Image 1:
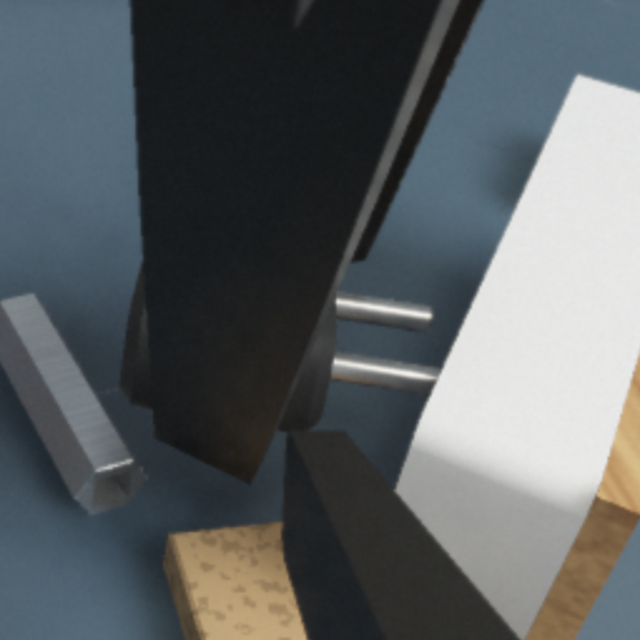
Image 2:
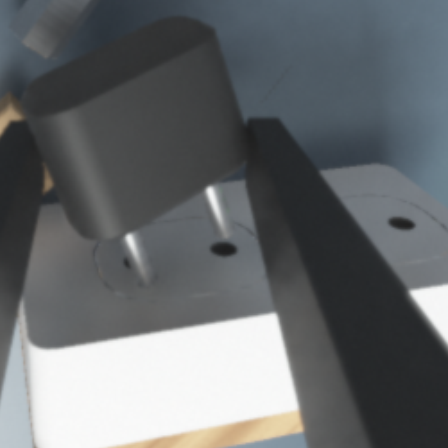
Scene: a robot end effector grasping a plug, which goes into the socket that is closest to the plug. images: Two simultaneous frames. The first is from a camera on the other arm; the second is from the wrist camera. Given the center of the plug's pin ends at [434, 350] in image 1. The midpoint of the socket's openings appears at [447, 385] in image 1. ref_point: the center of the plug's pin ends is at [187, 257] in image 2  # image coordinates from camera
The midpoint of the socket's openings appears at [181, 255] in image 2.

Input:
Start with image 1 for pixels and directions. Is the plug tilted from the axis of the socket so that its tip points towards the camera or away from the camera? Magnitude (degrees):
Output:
13° away
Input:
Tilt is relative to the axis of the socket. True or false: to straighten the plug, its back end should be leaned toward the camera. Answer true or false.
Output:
false
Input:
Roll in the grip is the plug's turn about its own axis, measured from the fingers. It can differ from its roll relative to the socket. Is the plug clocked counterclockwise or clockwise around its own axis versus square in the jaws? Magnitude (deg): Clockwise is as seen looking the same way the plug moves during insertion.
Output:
27° counterclockwise
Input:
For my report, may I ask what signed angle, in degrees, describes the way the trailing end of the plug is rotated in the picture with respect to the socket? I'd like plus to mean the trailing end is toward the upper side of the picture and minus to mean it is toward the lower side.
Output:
-12°
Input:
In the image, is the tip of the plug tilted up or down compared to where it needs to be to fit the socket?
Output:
up
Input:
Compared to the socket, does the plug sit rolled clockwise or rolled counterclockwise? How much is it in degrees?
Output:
13° counterclockwise
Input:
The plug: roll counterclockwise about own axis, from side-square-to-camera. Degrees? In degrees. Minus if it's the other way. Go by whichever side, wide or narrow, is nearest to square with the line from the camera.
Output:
-29
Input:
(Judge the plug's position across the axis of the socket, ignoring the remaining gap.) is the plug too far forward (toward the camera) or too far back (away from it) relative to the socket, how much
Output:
too far forward, 4.5 mm
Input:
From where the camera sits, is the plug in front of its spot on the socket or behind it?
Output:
in front
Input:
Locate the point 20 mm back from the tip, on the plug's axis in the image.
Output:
[302, 329]
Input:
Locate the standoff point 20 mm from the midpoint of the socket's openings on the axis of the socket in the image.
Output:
[324, 338]
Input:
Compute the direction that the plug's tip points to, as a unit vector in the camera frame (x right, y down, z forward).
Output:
[0.98, 0.15, -0.14]
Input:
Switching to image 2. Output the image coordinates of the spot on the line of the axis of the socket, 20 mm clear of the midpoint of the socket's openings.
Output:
[180, 168]
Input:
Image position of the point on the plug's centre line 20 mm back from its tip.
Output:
[157, 173]
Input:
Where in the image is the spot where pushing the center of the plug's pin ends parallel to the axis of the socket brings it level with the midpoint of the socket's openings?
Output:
[187, 272]
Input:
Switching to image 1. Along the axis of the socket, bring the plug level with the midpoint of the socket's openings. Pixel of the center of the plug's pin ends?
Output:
[456, 358]
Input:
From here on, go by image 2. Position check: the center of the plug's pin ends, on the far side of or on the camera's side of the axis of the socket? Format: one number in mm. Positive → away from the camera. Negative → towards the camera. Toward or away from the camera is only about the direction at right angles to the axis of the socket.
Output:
-6.1
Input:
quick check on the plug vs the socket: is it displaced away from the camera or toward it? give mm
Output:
toward the camera, 6.1 mm
